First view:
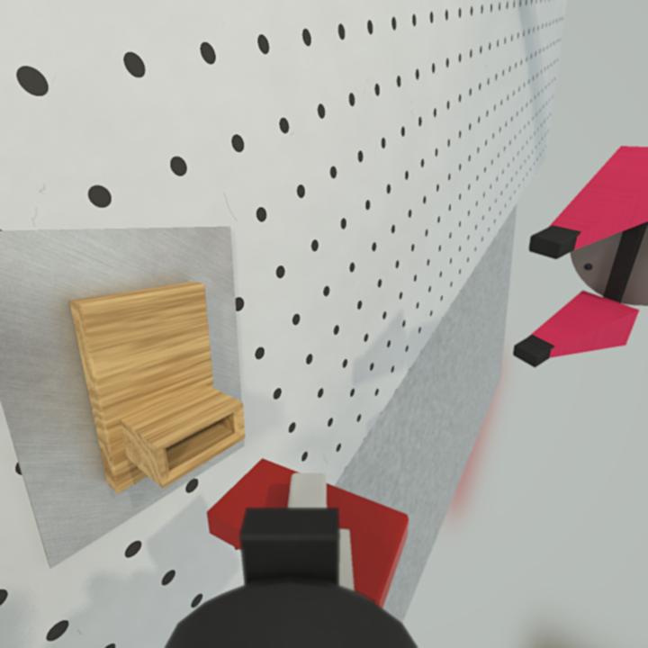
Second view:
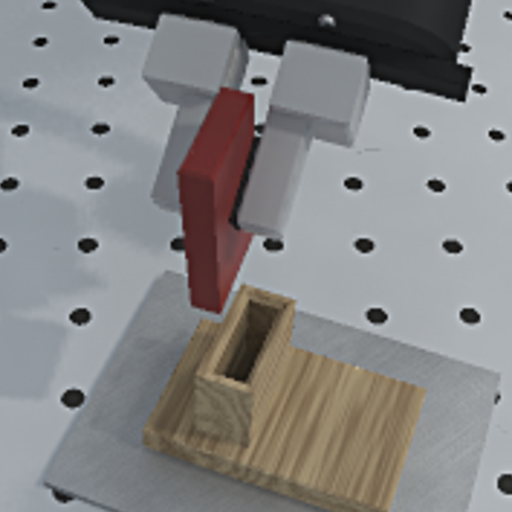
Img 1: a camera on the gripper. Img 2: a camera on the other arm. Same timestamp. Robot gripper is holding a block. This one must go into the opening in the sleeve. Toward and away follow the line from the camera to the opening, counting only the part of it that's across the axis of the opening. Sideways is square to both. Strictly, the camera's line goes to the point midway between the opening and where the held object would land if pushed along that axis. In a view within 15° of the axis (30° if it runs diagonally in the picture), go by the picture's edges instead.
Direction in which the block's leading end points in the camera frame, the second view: [0.03, 0.51, 0.86]
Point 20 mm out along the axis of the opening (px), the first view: x=237, y=461
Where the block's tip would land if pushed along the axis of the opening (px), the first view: x=201, y=466
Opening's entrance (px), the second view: x=247, y=336
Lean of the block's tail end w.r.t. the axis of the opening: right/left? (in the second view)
Left
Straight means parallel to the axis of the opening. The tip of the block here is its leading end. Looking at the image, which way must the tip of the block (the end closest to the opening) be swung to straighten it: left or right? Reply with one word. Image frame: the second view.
left
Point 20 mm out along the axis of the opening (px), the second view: x=250, y=294
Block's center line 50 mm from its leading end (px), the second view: x=218, y=164
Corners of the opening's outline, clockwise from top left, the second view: x=249, y=295, x=280, y=305, x=245, y=380, x=212, y=369
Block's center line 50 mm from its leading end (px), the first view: x=355, y=546
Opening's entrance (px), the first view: x=206, y=441
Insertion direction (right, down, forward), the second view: [-0.02, 0.64, 0.77]
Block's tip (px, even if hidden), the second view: x=223, y=270
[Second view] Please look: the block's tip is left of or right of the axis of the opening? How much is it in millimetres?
Left, 8.6 mm
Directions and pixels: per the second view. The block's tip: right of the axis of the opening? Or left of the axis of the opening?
Left
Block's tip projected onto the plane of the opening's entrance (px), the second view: x=221, y=319
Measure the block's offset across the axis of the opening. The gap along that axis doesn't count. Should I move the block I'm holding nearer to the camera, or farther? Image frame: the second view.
I should move it nearer.
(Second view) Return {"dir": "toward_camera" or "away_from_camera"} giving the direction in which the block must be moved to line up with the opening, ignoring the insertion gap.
{"dir": "toward_camera"}
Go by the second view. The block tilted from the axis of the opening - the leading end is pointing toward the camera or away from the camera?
Away
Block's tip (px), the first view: x=236, y=491
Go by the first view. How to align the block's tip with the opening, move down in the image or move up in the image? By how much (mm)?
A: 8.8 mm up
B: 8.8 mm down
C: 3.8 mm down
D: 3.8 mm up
A
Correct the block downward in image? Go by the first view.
No
